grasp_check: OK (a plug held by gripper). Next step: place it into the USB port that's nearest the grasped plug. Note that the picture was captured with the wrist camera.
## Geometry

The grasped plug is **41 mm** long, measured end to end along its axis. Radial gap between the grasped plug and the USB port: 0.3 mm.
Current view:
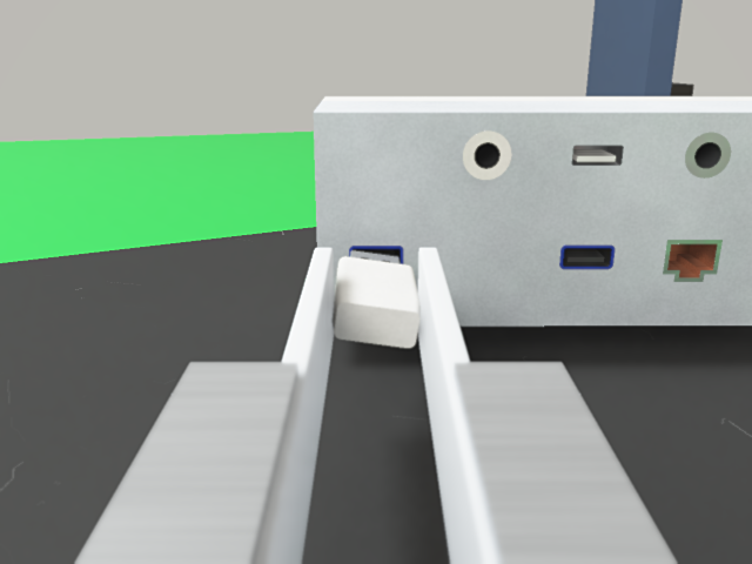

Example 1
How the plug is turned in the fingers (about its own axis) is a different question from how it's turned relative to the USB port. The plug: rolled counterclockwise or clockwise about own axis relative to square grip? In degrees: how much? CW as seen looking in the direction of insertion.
9° clockwise

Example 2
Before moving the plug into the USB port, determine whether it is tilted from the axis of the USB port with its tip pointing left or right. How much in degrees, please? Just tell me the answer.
1° left

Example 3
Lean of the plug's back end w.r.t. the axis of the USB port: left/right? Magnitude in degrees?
1° right

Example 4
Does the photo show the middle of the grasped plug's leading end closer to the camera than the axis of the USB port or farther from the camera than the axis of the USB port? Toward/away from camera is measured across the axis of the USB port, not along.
Closer

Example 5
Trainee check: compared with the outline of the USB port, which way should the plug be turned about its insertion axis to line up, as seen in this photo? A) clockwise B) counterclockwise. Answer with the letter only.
B

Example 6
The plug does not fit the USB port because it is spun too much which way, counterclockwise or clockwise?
clockwise

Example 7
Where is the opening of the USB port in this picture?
(376, 257)

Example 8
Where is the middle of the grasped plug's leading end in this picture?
(373, 262)

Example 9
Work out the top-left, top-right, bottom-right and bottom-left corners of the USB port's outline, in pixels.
(352, 248), (400, 248), (400, 266), (352, 267)

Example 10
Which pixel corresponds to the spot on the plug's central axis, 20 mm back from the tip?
(375, 289)

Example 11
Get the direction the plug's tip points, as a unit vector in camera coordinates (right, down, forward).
[-0.02, -0.33, 0.94]

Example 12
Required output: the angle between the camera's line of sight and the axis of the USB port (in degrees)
17

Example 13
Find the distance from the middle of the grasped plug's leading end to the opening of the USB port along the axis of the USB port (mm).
7.8

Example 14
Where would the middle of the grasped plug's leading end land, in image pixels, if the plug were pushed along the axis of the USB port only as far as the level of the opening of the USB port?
(373, 253)

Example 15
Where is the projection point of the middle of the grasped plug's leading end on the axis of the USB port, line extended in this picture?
(376, 266)

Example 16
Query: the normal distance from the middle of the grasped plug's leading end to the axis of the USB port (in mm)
1.5

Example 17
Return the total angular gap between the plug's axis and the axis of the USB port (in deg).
1
